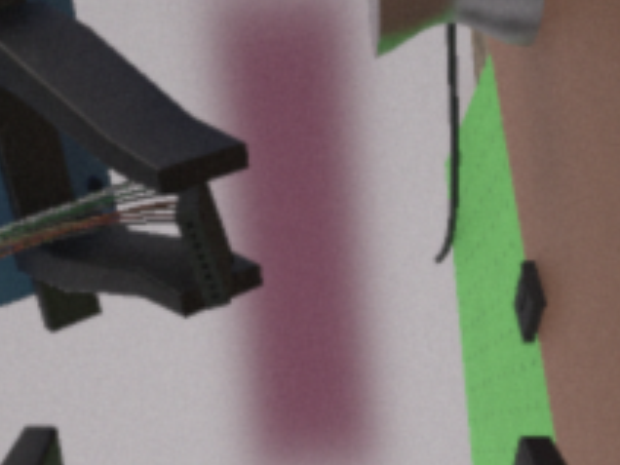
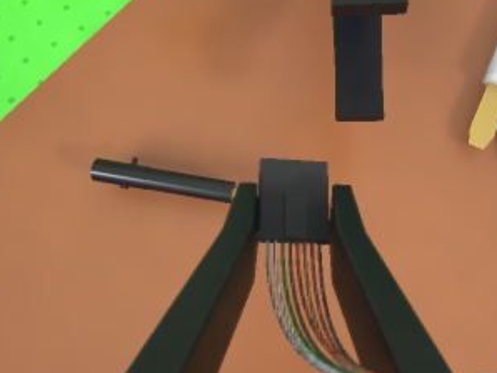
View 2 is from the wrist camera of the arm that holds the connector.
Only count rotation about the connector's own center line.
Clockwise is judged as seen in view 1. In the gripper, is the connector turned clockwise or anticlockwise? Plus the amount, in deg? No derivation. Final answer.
anticlockwise, 10°
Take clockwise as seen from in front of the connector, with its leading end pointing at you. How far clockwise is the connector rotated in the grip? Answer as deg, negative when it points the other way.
-10
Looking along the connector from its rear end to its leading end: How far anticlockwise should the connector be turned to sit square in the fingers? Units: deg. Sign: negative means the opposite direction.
+10
